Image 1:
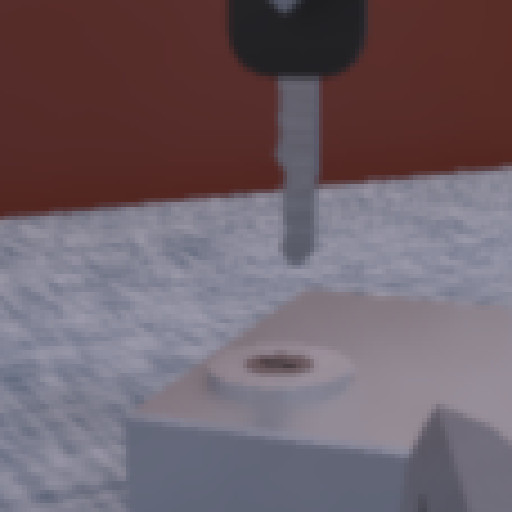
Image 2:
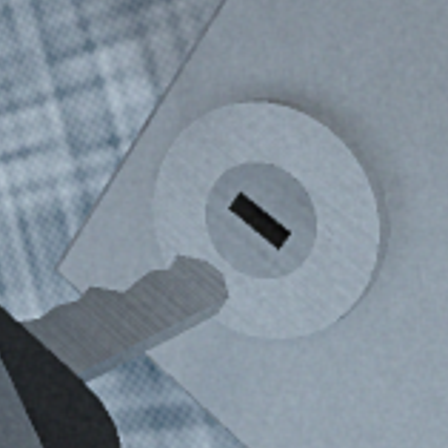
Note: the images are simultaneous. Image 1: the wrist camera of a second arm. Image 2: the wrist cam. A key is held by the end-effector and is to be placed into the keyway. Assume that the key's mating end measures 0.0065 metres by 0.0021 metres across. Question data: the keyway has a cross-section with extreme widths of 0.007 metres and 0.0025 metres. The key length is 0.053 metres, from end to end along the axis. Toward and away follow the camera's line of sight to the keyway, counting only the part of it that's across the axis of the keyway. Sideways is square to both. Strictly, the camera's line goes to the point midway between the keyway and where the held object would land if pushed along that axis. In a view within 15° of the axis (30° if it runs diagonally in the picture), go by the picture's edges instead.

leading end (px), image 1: (296,264)
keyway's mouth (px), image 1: (279,364)
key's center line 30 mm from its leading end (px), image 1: (296,80)
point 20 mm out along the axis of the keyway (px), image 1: (278,251)
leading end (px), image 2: (209,275)
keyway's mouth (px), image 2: (259,220)
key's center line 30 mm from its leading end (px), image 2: (35,356)
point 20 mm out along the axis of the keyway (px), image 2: (173,255)
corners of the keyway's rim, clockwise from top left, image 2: (240,190), (292,232), (279,250), (228,208)
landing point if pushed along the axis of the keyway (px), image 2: (283,241)
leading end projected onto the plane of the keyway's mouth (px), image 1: (296,366)

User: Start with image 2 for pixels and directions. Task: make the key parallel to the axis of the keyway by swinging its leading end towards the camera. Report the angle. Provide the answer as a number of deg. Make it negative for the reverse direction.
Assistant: 0

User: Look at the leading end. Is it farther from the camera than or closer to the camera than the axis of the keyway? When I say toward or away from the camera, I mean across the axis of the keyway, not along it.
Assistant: closer

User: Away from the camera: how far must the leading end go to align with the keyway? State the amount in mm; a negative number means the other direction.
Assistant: 1.5

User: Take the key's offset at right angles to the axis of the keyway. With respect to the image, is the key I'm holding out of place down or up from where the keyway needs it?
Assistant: down

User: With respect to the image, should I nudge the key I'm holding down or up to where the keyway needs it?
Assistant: up

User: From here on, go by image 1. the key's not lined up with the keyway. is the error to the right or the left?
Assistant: to the right
